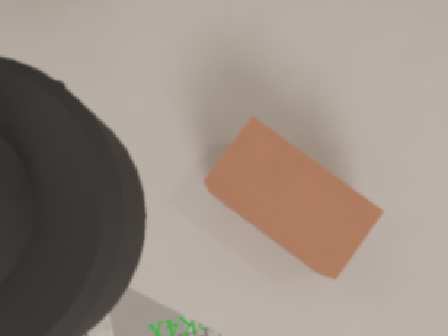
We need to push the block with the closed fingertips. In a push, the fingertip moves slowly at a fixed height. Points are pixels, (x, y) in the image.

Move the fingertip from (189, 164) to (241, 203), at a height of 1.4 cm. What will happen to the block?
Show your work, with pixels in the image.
In the image, it goes mostly right.
The center of mass is at (287, 201).
The push's line passes below the center of mass.
Pushing right, below the center of mass, turns it counterclockwise.
Answer: It slides, and turns counterclockwise by about 25° (seen from above).
